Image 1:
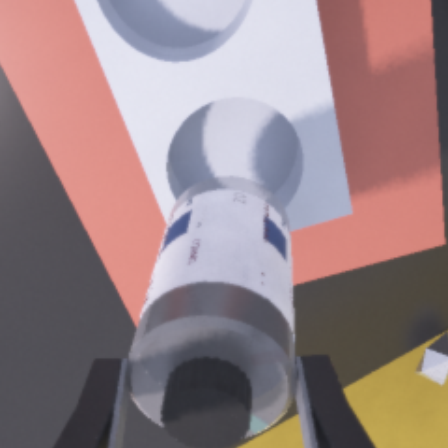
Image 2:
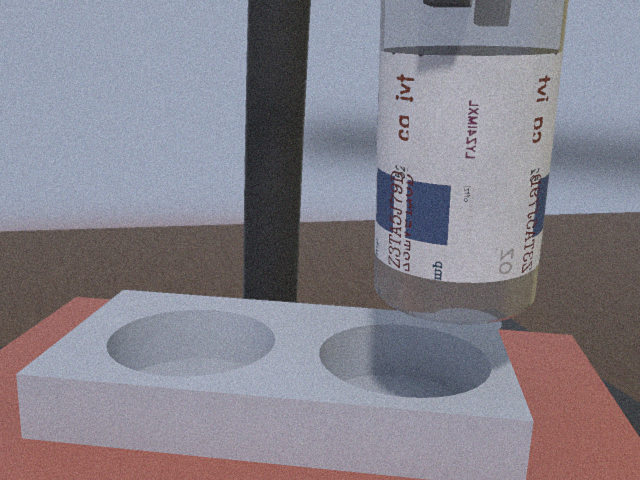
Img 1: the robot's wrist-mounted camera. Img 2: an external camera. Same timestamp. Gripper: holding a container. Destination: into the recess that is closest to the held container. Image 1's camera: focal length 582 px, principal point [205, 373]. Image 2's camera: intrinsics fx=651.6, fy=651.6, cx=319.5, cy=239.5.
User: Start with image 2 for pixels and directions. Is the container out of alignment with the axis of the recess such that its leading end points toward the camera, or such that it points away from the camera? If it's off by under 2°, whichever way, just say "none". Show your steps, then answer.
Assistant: If it were straight, the container would be seen about 72° from end-on
It's seen about 67° from end-on
Its rear end leans 72 - 67 = 5° toward the camera, so its leading end points away from the camera
=> Away
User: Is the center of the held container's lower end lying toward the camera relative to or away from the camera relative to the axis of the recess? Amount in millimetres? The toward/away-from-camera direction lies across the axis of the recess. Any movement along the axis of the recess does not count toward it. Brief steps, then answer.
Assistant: Image 2: leading end at [452, 292], recess at [404, 356]
Image 1: leading end at [228, 232], recess at [234, 169]
Let g be the gap along the axis, d the offset away from image 2's camera, and s the offset to the right in image 2
s ≈ 13.5 mm
In image 2 it looks 20.9 mm out along the axis: 0.91 g + 0.41 d - 0.01 s = 20.9
In image 1 it looks -4.8 mm across the axis (right is positive): 0.99 d + 0.12 s = -4.8
Solving: g = 26.0 mm, d = -6.5 mm
=> Toward, 6.5 mm
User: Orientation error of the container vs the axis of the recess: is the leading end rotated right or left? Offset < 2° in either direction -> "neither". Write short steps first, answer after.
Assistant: Leading end at [452, 292]
50 mm back along its center line: [463, 130]
If it were straight, that would be at [467, 128]
The difference has a component of 4.5 px left
At about 3.57 px/mm, that's 4.5 / 3.57 = 1.3 mm
Its rear end leans asin(1.3 / 50) = 1° that way, so its leading end points right
=> neither
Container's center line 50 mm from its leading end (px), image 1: [219, 306]
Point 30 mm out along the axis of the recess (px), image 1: [237, 202]
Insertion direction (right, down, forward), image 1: [0.00, -0.67, 0.74]
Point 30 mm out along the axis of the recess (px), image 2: [410, 270]
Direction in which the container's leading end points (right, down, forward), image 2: [0.01, 0.94, 0.33]
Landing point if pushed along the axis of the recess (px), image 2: [445, 369]
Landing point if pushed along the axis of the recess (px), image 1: [226, 202]
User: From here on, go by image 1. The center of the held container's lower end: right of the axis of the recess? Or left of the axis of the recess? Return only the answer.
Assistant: Left
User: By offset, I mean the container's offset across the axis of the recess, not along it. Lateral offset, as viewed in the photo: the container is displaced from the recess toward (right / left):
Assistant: Left
